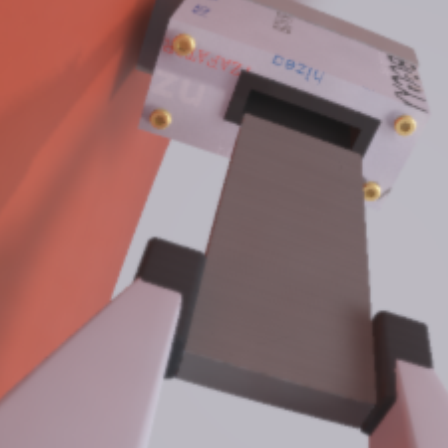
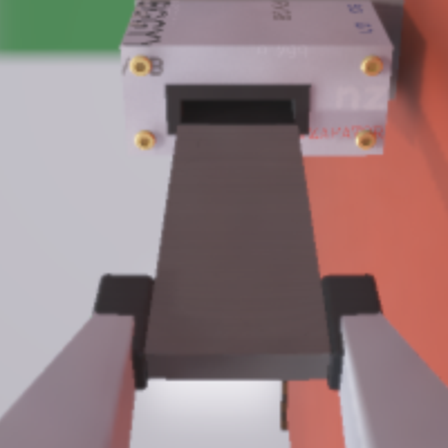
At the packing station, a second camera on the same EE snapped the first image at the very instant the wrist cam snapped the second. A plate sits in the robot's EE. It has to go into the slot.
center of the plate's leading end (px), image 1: (299, 144)
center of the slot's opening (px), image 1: (301, 120)
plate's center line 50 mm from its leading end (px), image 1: (287, 265)
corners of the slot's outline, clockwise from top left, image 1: (250, 88), (361, 129), (350, 151), (241, 112)
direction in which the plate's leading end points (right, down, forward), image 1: [0.00, -0.64, 0.77]
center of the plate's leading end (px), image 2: (237, 136)
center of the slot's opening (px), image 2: (237, 111)
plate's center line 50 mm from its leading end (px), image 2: (237, 253)
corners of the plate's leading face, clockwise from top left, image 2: (177, 124), (297, 124), (296, 147), (178, 147)
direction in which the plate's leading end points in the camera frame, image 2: [0.00, -0.40, 0.92]
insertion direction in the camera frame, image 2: [0.00, -0.40, 0.92]
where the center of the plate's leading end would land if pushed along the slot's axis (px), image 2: (237, 111)
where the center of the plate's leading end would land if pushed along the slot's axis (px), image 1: (301, 120)
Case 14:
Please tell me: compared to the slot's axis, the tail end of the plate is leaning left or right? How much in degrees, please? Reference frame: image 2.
0°
